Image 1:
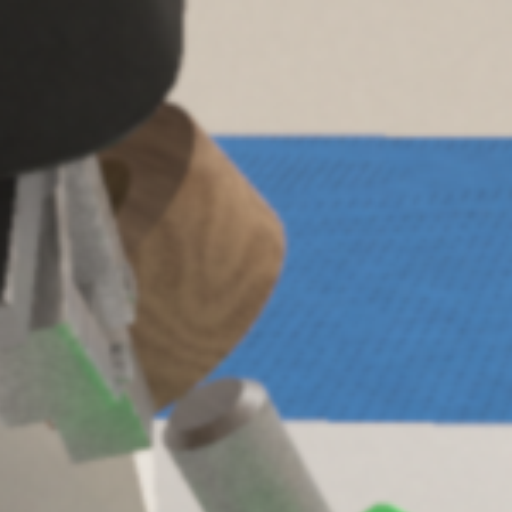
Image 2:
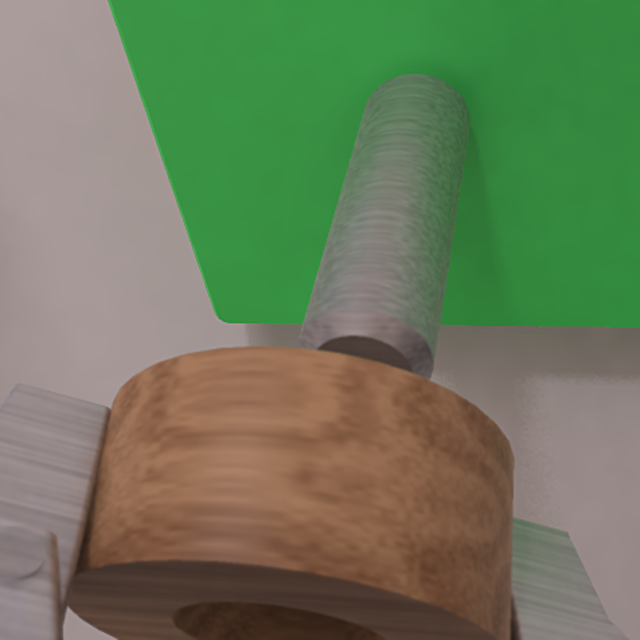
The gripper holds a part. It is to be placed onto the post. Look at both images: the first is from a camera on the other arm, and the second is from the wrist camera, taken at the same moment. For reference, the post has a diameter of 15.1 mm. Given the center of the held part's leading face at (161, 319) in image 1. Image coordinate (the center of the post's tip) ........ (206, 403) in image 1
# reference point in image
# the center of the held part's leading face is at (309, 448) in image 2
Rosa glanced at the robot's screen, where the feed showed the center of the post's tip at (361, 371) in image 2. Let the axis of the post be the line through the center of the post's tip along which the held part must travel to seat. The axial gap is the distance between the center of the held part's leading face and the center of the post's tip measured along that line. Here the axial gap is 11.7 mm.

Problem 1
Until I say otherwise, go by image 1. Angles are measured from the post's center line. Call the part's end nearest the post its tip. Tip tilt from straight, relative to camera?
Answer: 4° away from the camera.

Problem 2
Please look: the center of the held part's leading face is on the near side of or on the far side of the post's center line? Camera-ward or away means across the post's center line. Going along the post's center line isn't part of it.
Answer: far side

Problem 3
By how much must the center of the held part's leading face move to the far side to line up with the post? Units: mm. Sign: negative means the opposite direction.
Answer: -3

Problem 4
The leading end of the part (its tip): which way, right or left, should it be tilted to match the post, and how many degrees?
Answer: Left, 12°

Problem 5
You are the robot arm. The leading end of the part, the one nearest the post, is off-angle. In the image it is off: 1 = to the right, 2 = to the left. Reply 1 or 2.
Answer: 1
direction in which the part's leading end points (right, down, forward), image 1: [0.54, 0.56, 0.63]
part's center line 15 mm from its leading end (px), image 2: (287, 596)
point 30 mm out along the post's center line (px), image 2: (306, 623)
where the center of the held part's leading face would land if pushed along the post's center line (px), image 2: (330, 363)
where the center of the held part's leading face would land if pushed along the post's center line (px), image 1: (202, 392)

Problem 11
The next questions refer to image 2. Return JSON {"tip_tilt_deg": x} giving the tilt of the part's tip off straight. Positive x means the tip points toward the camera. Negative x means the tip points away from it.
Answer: {"tip_tilt_deg": 12}

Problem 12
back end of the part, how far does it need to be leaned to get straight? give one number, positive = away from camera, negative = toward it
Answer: -12°
